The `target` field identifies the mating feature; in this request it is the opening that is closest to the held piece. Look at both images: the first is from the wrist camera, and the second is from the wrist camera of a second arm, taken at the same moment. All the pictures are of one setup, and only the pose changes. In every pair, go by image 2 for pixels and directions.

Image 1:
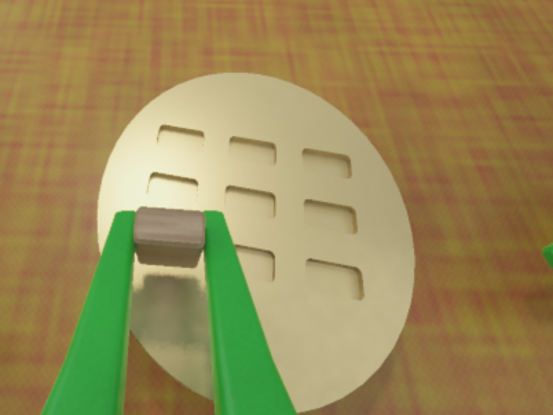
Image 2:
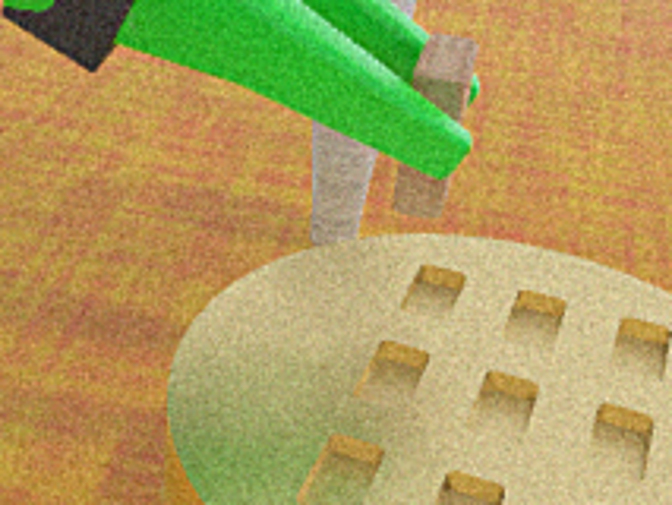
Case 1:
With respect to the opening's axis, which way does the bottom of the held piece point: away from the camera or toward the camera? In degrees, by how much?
0 degrees
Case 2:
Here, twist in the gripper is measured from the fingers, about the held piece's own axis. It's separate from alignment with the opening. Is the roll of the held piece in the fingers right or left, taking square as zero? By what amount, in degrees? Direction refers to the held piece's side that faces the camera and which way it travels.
4 degrees left
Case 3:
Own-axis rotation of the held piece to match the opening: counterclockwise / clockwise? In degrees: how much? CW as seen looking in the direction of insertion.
6 degrees clockwise
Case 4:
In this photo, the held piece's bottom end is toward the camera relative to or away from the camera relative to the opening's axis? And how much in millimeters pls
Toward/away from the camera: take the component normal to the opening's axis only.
1.5 mm toward
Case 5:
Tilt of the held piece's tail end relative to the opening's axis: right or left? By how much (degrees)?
0 degrees
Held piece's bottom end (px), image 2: (421, 195)
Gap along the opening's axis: 20.6 mm

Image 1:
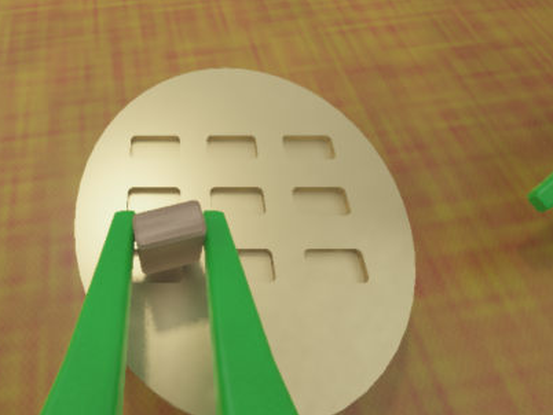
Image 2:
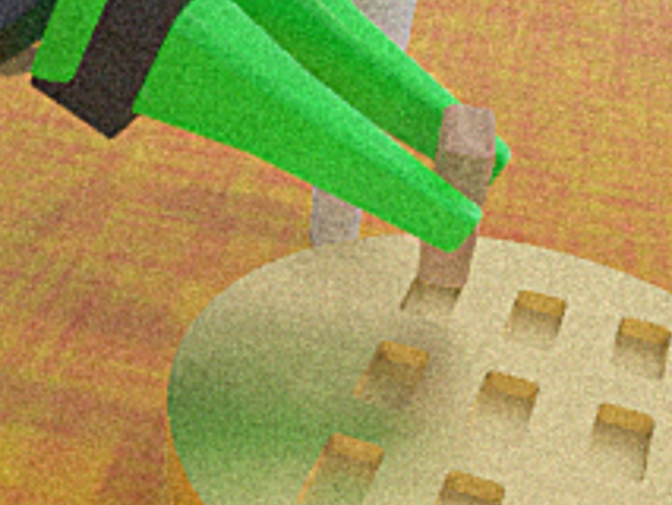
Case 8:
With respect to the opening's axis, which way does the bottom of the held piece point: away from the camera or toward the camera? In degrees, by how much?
0 degrees
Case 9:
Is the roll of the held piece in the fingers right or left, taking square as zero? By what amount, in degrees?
13 degrees right
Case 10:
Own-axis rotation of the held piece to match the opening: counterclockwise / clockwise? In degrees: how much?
13 degrees clockwise
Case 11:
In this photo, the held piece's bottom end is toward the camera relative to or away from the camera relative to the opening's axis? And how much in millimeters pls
5.3 mm toward
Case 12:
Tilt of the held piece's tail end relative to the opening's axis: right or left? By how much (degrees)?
0 degrees
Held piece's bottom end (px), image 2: (442, 261)
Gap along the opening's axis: 10.1 mm

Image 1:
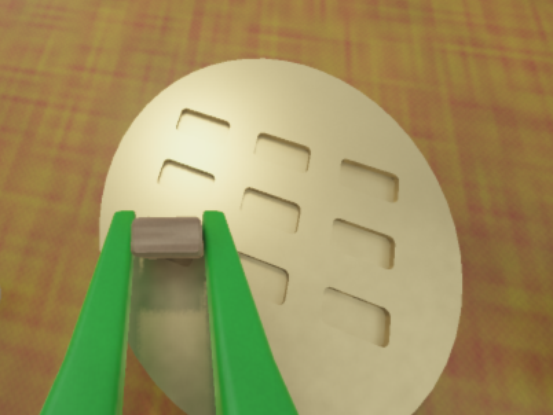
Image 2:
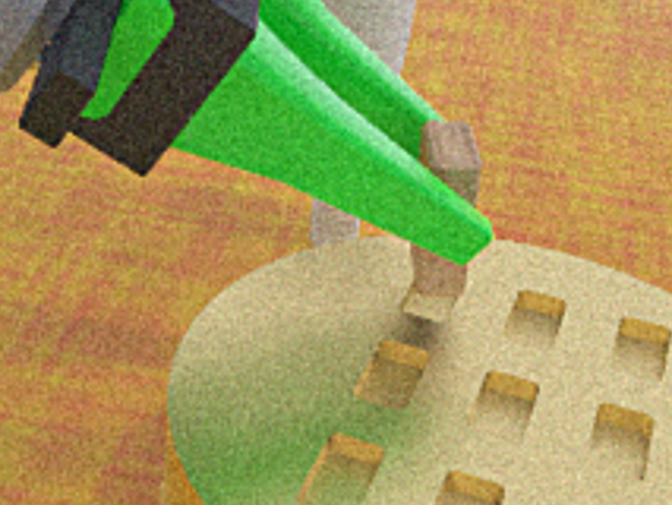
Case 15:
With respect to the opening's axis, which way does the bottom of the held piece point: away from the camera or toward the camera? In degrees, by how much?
1 degree toward
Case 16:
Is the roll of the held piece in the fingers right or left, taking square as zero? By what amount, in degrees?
0 degrees
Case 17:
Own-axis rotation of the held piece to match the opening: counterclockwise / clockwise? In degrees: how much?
20 degrees clockwise
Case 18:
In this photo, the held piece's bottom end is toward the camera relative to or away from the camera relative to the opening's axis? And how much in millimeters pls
2.6 mm toward
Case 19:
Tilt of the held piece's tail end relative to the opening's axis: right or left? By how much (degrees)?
4 degrees left
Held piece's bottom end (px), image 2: (435, 273)
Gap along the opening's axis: 5.6 mm
